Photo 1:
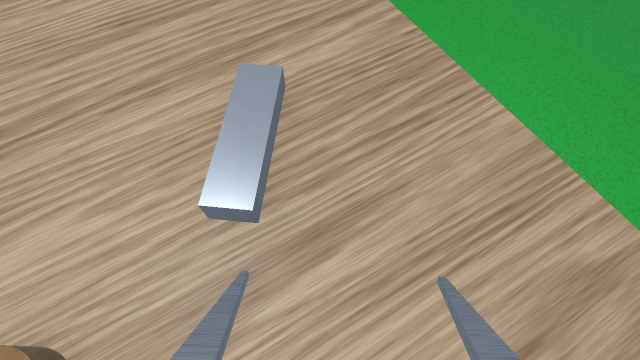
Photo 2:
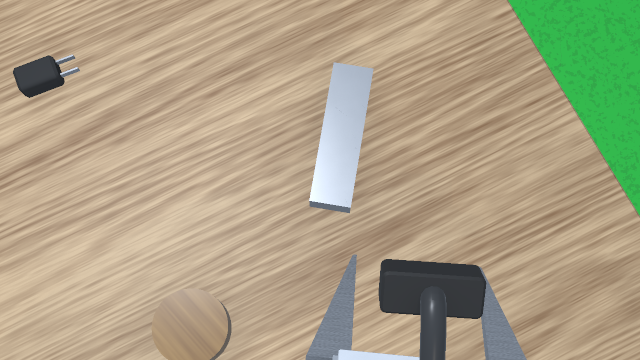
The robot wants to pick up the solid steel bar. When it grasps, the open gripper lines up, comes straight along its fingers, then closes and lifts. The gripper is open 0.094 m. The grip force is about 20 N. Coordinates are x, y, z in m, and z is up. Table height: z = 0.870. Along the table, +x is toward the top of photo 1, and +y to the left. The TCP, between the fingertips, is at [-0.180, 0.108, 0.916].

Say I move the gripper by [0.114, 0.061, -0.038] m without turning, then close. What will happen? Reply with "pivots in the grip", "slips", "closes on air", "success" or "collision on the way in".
success

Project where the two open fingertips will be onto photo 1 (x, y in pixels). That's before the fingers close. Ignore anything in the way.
[193, 131] and [317, 134]

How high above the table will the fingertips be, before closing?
0.009 m

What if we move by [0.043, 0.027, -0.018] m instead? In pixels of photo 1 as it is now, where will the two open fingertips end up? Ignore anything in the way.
[217, 207] and [372, 211]

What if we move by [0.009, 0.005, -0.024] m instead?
[248, 267] and [412, 271]

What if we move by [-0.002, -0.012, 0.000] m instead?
[272, 277] and [462, 282]
